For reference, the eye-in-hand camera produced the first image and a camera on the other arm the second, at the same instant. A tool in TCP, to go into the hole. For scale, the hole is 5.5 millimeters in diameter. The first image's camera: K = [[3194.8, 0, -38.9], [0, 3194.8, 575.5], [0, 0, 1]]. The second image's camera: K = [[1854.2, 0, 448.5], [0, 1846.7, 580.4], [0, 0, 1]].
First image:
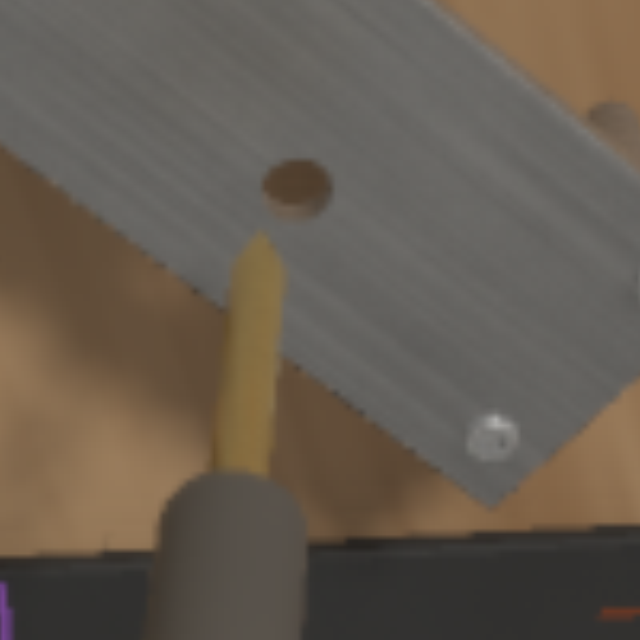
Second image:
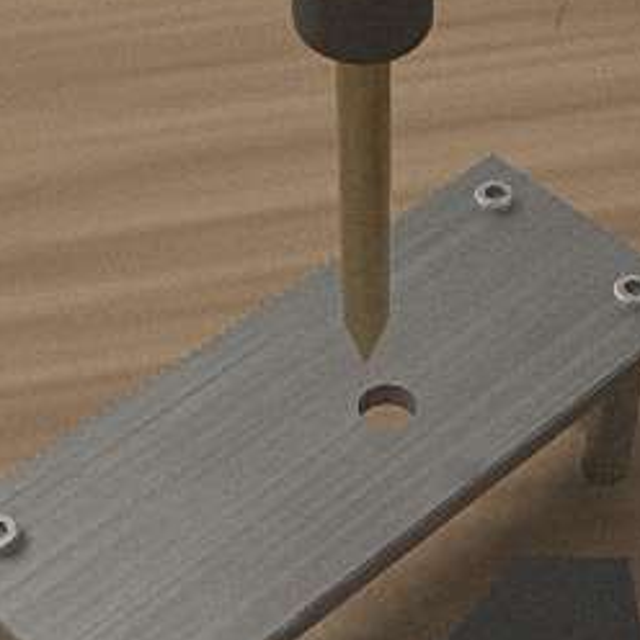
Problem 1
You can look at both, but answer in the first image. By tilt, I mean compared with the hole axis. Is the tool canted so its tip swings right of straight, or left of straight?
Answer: Right
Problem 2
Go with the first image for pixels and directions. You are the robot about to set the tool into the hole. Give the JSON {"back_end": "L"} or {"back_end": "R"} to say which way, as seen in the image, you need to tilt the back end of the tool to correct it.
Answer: {"back_end": "R"}
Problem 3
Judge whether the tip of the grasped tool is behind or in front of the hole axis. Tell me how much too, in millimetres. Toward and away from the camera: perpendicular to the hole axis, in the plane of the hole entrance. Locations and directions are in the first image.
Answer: In front, 2 mm
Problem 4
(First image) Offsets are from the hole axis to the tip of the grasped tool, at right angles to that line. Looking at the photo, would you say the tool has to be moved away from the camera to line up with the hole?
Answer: Yes
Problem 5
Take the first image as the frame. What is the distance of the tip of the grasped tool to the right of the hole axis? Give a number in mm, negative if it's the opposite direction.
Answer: -3
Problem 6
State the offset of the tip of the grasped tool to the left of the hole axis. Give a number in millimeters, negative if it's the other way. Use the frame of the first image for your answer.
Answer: 3
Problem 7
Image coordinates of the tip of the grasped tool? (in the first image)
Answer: (261, 233)
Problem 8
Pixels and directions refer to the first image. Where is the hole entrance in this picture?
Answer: (296, 190)
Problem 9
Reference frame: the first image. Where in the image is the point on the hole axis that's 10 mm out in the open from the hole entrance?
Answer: (306, 255)
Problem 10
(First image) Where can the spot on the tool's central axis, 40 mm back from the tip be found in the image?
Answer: (231, 541)
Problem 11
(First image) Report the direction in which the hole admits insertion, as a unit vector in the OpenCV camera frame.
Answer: [0.01, -0.58, 0.82]
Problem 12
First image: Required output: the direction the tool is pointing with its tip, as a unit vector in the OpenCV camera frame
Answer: [0.12, -0.58, 0.81]
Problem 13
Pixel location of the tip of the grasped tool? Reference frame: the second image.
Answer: (366, 358)
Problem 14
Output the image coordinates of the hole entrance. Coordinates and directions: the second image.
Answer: (387, 406)
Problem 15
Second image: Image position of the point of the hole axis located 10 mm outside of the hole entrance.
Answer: (389, 330)
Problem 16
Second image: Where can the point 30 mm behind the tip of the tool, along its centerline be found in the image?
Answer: (363, 109)
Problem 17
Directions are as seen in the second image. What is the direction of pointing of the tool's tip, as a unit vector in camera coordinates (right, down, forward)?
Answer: [-0.03, 0.50, 0.87]
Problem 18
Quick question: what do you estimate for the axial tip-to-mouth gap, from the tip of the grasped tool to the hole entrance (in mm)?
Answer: 10 mm
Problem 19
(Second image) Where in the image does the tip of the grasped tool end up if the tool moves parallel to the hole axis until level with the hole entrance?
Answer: (365, 432)
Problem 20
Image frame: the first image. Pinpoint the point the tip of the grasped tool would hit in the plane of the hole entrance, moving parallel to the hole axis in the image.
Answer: (253, 171)
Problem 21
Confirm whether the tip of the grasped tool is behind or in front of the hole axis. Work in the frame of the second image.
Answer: In front
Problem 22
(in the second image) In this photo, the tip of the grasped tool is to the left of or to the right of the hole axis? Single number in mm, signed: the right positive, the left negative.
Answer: -2
